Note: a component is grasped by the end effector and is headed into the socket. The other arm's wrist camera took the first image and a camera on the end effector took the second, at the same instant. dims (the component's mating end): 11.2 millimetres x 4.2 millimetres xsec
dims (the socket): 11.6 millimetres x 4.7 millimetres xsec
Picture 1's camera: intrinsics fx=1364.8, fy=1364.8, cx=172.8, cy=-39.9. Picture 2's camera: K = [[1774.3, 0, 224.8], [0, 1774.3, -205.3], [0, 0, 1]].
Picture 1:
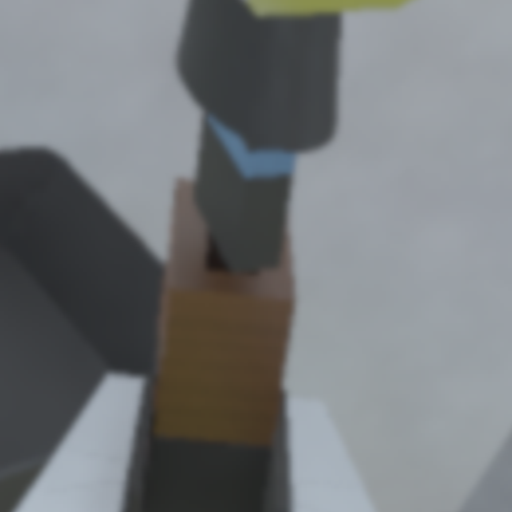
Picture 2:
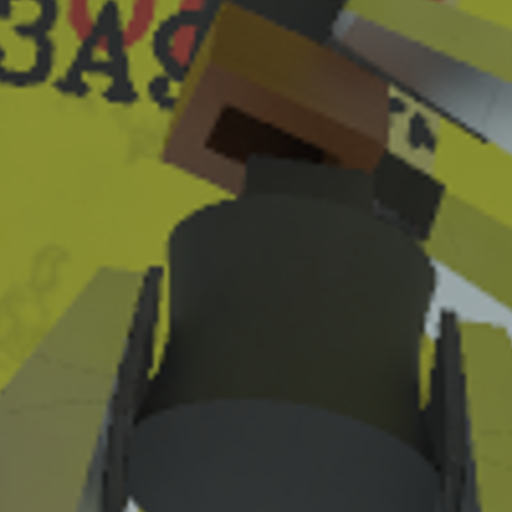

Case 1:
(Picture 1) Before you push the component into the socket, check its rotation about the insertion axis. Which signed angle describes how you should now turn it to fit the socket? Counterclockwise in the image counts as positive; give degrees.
-18°

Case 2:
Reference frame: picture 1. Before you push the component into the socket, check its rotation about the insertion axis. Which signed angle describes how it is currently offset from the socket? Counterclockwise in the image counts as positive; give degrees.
+18°

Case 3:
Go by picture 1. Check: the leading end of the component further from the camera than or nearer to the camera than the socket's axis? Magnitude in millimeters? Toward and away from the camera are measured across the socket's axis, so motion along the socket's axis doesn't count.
nearer, 3.7 mm

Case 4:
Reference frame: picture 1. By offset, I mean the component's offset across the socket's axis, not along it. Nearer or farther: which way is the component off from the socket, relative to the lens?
Nearer
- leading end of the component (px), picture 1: [234, 234]
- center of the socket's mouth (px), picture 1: [232, 234]
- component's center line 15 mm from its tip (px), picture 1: [254, 80]
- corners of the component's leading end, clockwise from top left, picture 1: [193, 203], [236, 199], [277, 268], [232, 273]
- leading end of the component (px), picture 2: [308, 183]
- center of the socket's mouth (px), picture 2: [272, 152]
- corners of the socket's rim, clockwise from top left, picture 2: [224, 102], [343, 158], [320, 201], [202, 146]
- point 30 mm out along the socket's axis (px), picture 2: [247, 330]
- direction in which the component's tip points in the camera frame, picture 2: [0.09, -0.24, 0.97]
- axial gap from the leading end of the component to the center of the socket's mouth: 2.5 mm
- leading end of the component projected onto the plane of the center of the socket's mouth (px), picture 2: [309, 171]
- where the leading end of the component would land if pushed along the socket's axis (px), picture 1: [231, 258]
